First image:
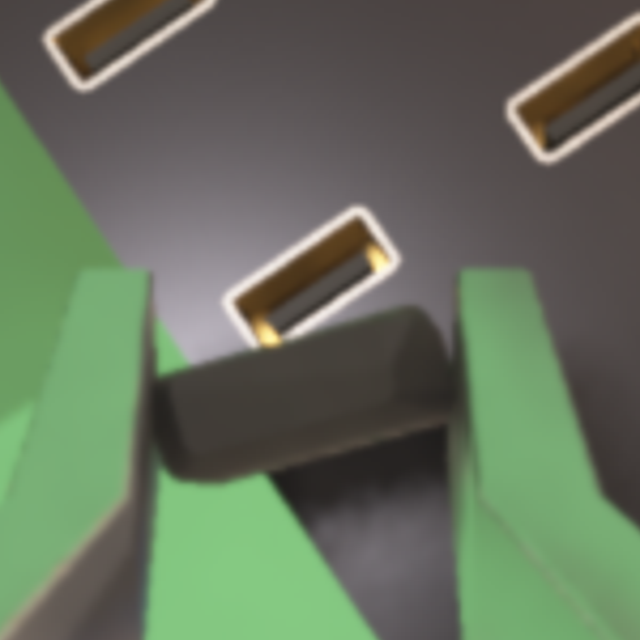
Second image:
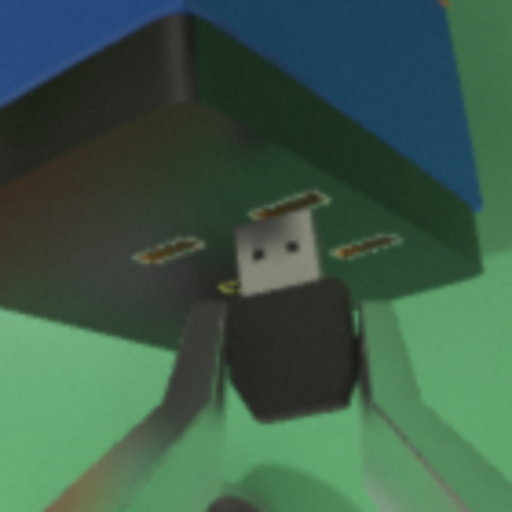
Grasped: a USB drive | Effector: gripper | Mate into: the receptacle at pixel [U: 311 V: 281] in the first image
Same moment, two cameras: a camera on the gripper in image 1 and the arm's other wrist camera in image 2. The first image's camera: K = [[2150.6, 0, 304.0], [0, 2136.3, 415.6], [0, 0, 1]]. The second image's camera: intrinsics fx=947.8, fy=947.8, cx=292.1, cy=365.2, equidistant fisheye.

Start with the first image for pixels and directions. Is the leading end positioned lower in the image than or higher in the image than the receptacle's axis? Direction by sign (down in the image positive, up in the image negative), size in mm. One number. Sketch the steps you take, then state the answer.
Leading end at (341, 412), receptacle at (311, 281)
Gap along the axis ≈ 7.1 mm
Pushed straight in, it lands at (347, 420)
Its miss has a component of 139.8 px down in the image
Scale that way ≈ 12.73 px/mm
Offset = 139.8 / 12.73 = 11.0 mm
=> 11.0

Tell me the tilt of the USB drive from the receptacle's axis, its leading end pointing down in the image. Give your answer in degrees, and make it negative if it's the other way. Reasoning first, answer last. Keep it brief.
Leading end at (341, 412)
30 mm back along its center line: (282, 388)
If it were straight, that would be at (303, 371)
The difference has a component of 16.9 px down in the image
At about 16.42 px/mm, that's 16.9 / 16.42 = 1.0 mm
Its rear end leans asin(1.0 / 30) = 2° that way, so its leading end points up in the image
=> -2

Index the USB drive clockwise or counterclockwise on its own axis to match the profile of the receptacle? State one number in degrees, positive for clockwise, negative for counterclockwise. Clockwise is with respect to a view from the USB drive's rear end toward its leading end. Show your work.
Across its leading end, its midline runs from (333, 384) to (349, 442)
Matched to the receptacle, that would run from (324, 388) to (358, 437)
So it's rolled about 19° clockwise
=> -19

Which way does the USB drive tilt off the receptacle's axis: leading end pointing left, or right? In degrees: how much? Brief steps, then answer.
Leading end at (341, 412)
30 mm back along its center line: (282, 388)
If it were straight, that would be at (303, 371)
The difference has a component of 20.9 px left
At about 16.53 px/mm, that's 20.9 / 16.53 = 1.3 mm
Its rear end leans asin(1.3 / 30) = 2° that way, so its leading end points right
=> 2 degrees right

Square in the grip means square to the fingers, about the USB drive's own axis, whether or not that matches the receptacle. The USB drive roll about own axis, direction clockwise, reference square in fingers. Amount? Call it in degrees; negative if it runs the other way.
-15
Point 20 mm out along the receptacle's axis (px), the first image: (285, 239)
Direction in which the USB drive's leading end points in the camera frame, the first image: [0.13, 0.05, 0.99]
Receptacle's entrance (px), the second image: (289, 207)
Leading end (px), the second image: (274, 222)
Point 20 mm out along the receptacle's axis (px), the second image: (300, 321)
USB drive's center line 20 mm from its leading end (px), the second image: (292, 345)
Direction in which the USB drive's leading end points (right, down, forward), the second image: [-0.13, -0.95, 0.27]
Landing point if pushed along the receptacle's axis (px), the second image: (270, 180)
